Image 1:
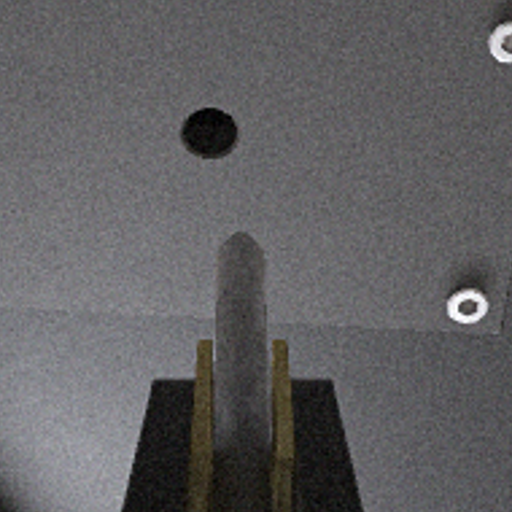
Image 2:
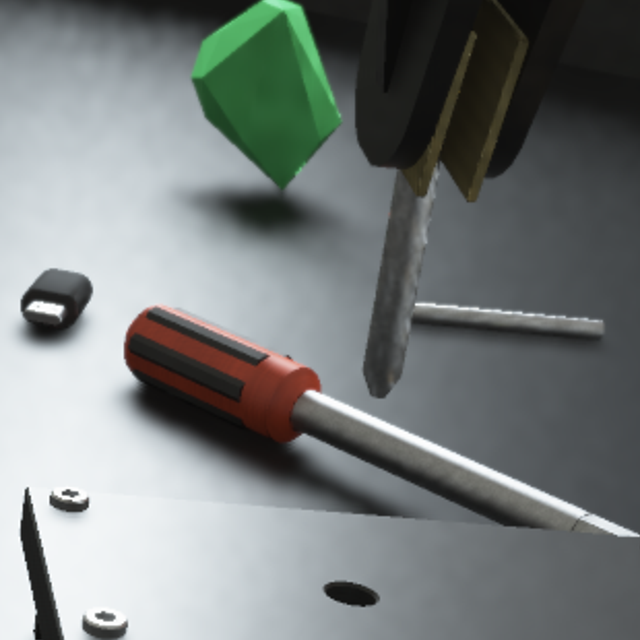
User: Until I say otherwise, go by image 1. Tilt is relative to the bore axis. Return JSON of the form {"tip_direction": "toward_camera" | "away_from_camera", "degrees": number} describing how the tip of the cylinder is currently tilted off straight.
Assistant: {"tip_direction": "toward_camera", "degrees": 5}

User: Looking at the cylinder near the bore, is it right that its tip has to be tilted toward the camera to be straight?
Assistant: No

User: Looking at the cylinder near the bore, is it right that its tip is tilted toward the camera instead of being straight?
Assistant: Yes

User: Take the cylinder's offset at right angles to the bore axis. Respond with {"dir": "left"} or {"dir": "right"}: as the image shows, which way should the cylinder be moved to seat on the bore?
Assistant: {"dir": "left"}

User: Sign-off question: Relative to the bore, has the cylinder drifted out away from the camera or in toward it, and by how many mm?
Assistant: In toward the camera, 3.9 mm

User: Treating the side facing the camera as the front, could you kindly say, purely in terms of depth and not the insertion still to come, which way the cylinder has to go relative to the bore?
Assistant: Toward the back

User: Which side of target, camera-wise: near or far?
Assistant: Near.
